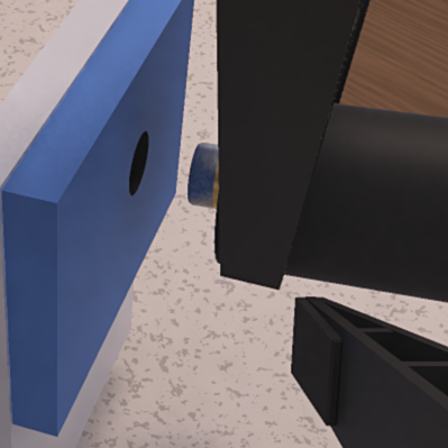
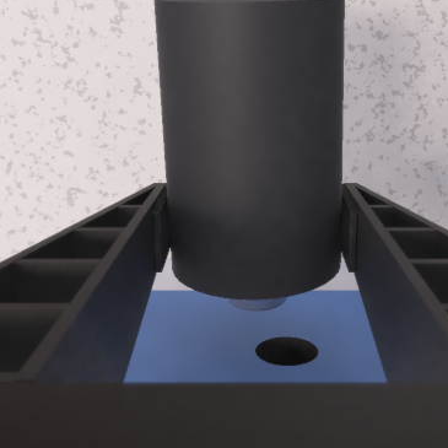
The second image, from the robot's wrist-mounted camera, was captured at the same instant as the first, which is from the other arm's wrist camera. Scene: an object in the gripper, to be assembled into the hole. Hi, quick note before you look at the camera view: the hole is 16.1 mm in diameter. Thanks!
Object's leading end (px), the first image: (194, 173)
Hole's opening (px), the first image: (139, 163)
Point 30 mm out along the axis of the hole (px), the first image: (259, 189)
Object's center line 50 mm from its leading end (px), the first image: (400, 203)
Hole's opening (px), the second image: (286, 350)
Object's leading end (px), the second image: (257, 297)
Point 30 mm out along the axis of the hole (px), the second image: (288, 238)
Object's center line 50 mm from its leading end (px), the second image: (252, 105)
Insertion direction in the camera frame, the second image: [0.00, 0.96, 0.27]
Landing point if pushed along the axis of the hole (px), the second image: (257, 342)
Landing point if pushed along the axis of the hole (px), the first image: (146, 163)
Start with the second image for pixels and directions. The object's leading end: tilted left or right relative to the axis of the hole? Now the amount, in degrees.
Right, 1°
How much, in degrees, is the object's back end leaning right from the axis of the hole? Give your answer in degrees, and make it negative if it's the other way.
-1
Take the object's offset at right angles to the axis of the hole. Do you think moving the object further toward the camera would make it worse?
No
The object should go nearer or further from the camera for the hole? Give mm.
Nearer, 5 mm.
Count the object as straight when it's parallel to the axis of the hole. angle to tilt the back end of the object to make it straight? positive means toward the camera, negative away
-4°
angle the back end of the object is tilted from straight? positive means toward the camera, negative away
+4°
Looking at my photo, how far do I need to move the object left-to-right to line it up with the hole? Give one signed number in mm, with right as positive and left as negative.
+8 mm
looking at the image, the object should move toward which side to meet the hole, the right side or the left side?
the right side
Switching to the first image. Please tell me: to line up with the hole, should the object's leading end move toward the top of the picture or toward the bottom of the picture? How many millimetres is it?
Down, 1 mm
